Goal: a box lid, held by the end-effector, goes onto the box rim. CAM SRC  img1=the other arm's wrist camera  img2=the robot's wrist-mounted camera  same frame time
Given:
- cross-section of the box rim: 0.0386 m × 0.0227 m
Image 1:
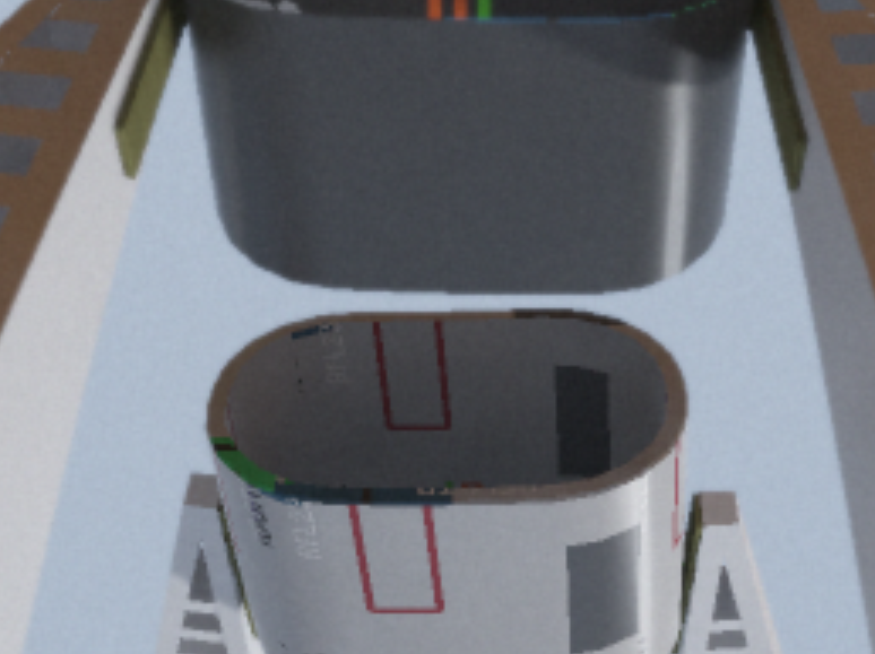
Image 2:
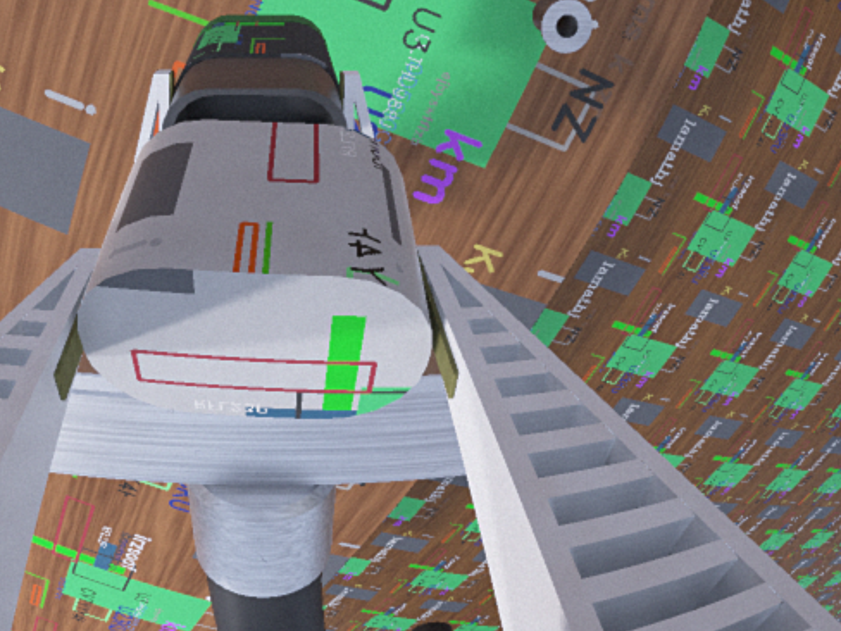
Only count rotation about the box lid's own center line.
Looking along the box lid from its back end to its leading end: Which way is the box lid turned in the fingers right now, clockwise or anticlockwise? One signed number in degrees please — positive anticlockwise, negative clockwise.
-2
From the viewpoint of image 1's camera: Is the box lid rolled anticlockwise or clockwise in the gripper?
anticlockwise
